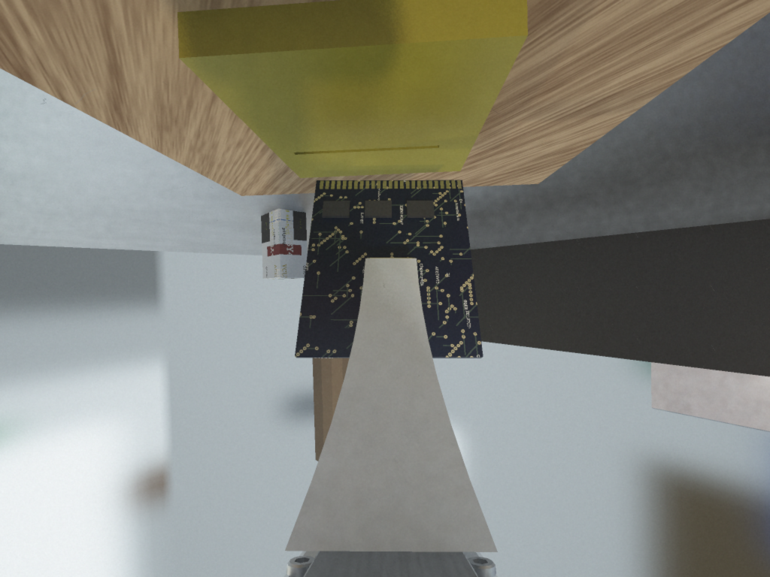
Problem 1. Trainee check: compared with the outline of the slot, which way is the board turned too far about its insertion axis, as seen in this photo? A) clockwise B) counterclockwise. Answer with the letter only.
A
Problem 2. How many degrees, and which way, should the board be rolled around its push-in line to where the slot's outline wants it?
3° counterclockwise.
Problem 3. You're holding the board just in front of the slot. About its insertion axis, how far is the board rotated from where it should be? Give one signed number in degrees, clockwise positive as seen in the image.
+3°
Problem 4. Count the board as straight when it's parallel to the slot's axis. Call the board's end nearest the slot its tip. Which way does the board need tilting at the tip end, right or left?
Left
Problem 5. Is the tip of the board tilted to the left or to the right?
The tip is tilted to the right.
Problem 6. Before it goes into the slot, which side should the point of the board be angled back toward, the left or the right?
It should be angled back toward the left.
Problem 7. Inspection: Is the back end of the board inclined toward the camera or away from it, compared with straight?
The back end is inclined 25° toward the camera.
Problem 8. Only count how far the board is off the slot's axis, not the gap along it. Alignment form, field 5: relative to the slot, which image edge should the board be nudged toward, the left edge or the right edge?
Left edge
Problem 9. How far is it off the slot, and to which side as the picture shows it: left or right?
8.0 mm to the right
